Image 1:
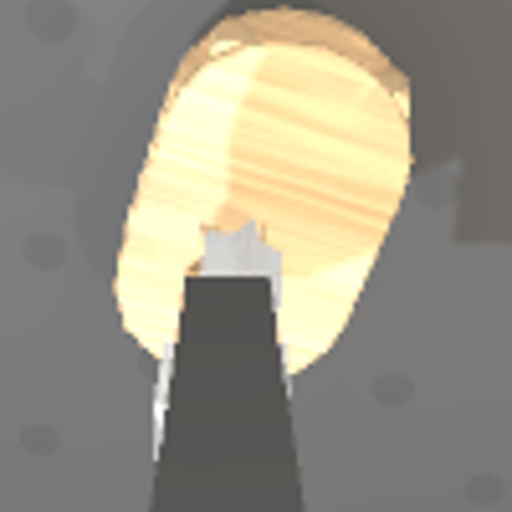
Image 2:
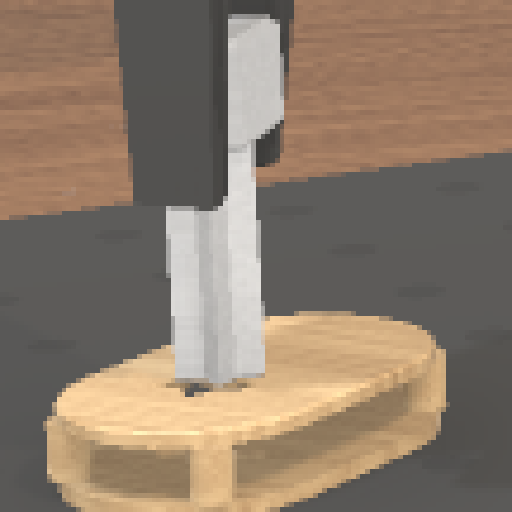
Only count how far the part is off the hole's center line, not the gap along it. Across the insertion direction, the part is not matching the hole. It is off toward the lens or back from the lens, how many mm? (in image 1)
Toward the lens, 1.7 mm.
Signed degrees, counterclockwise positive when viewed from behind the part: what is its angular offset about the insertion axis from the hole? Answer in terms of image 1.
+17.9
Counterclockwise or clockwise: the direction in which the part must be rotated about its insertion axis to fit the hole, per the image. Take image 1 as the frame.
clockwise
